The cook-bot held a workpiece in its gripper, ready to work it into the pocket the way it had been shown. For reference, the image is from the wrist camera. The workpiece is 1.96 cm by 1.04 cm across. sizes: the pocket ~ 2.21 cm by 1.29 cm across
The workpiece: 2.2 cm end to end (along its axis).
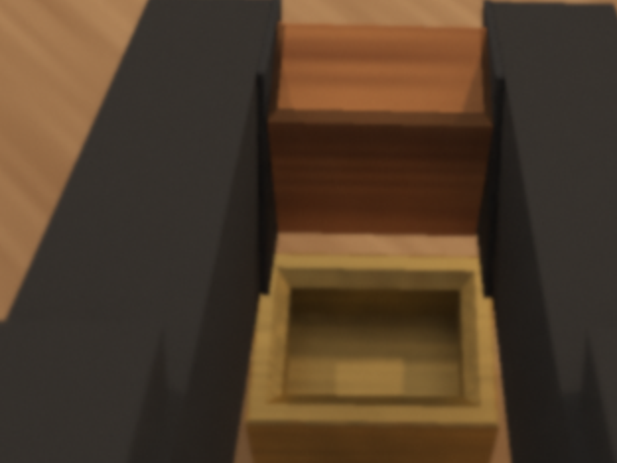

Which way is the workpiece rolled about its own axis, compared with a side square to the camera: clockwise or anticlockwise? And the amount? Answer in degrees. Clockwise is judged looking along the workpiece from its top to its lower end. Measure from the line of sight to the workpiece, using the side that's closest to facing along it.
anticlockwise, 0.6°
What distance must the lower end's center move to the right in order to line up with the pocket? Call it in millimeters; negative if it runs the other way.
0
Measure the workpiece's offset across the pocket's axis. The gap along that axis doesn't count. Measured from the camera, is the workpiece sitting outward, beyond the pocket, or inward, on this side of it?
Outward
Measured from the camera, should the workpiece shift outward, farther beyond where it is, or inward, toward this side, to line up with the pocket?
Inward
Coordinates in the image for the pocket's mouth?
(374, 334)
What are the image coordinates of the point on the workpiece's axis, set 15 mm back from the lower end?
(380, 112)
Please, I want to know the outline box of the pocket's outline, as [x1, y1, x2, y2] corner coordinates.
[280, 281, 465, 390]
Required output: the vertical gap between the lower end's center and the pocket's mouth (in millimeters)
35 mm
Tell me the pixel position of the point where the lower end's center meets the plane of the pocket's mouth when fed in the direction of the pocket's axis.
(374, 326)
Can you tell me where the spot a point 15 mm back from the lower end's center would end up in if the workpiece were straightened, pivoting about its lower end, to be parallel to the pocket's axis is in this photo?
(379, 112)
